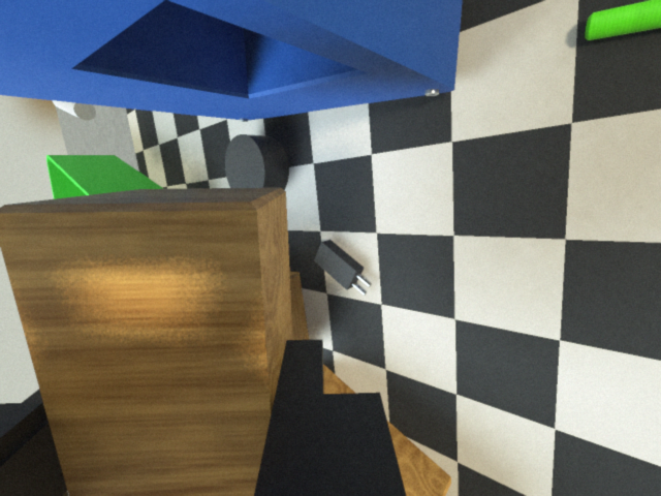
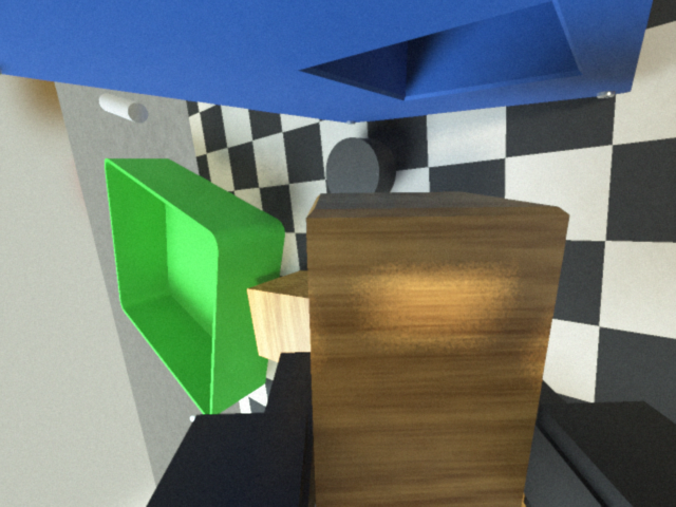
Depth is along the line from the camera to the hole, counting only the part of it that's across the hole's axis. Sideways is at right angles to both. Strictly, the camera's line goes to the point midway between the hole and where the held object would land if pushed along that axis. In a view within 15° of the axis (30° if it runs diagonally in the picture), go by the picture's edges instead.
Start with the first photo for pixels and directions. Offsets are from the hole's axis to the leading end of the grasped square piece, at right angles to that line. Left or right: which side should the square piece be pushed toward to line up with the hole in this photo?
right
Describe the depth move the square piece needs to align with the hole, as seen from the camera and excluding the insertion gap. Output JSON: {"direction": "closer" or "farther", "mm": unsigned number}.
{"direction": "farther", "mm": 5.7}
